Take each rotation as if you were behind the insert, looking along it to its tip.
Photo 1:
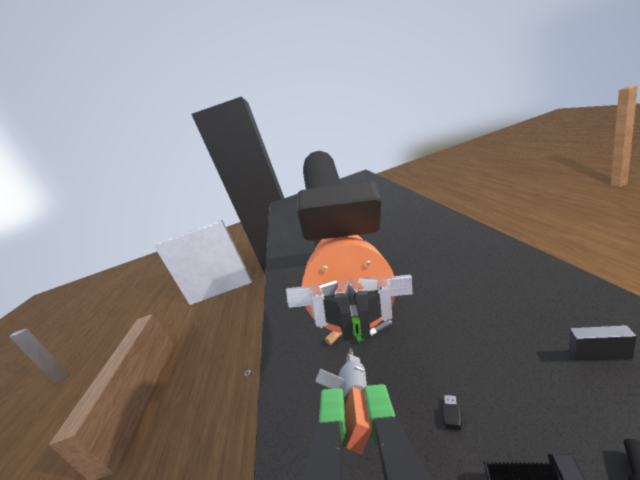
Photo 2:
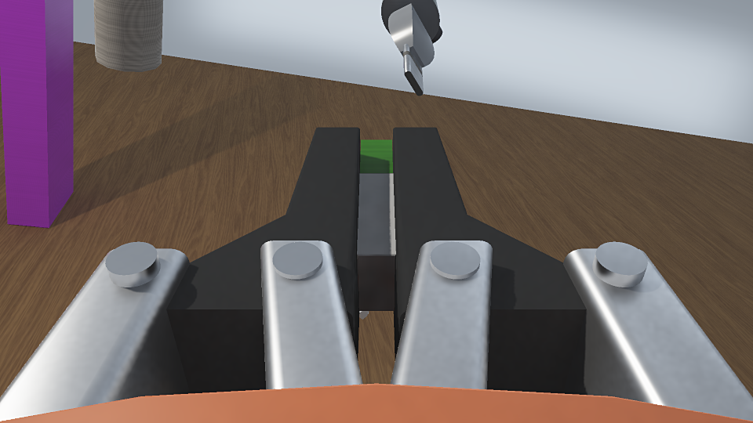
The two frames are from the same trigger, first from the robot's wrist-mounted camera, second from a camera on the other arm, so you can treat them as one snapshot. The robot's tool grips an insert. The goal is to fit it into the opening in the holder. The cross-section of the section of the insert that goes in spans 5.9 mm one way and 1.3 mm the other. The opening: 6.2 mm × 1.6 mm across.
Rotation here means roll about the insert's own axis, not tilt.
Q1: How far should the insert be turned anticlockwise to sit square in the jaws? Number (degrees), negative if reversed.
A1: 28.9

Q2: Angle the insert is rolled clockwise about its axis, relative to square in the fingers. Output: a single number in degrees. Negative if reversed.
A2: 28.9
